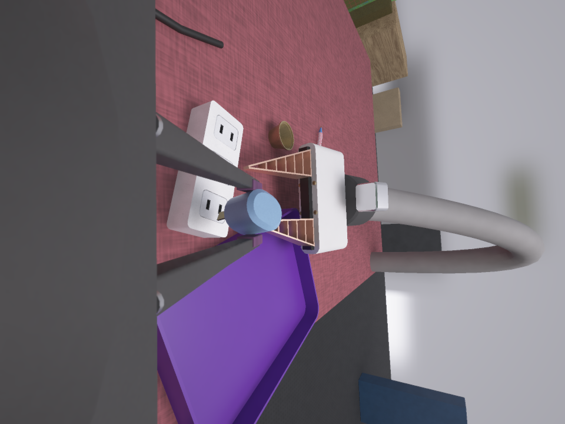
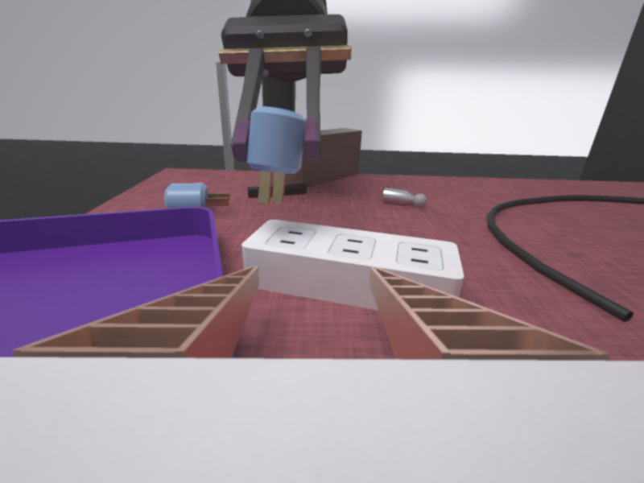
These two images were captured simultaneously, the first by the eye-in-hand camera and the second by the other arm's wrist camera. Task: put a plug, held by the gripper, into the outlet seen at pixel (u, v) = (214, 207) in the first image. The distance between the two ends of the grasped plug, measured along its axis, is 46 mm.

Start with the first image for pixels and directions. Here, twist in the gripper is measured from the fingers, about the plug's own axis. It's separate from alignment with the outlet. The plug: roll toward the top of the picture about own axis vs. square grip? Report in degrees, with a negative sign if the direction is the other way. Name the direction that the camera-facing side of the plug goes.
27
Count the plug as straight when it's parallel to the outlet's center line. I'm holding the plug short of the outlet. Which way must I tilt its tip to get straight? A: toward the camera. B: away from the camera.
A
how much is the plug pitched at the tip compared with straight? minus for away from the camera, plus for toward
-11°
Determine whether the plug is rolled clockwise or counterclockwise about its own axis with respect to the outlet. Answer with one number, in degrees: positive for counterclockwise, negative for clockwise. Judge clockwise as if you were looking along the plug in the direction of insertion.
-13
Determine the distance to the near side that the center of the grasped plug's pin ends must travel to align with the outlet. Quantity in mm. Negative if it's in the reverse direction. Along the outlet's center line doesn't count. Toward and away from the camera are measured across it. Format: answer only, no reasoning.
-6
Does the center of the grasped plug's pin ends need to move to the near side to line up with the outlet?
no
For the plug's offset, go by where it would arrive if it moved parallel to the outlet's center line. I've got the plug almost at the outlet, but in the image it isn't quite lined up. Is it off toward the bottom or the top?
bottom
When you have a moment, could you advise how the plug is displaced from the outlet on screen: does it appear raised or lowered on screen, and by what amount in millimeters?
Lowered, 11 mm
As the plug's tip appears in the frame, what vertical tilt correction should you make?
Tip tilted up
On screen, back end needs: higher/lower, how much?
Lower, 7°
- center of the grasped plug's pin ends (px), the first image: (225, 220)
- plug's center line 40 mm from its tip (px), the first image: (261, 210)
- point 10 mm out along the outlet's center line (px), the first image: (223, 206)
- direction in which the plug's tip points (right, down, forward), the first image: [-0.74, 0.17, 0.65]
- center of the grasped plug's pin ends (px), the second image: (270, 203)
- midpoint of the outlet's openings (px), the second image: (291, 237)
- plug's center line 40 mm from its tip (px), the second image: (278, 124)
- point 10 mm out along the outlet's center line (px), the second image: (291, 220)
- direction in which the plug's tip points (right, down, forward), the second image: [-0.14, 0.96, 0.24]
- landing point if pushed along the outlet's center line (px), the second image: (271, 232)
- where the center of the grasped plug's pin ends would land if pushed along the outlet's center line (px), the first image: (209, 221)
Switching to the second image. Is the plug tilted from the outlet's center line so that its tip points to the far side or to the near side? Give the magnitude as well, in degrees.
near side, 11°
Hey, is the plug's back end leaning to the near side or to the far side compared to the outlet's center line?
far side
